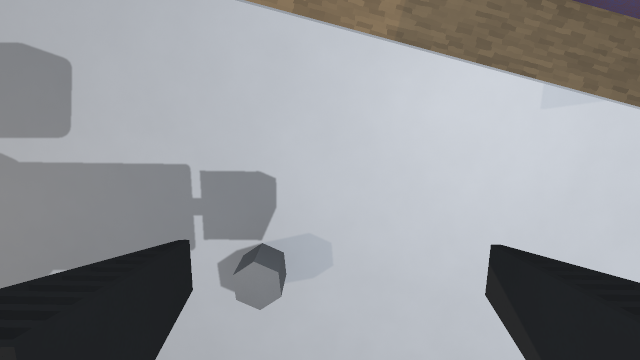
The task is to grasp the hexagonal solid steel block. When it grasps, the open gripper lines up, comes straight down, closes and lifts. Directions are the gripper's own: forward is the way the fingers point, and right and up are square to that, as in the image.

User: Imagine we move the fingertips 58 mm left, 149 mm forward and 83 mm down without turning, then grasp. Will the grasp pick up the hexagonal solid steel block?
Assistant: Yes.

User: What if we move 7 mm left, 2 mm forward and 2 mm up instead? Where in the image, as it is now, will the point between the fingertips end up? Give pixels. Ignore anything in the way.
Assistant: (315, 259)

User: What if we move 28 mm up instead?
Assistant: (340, 179)
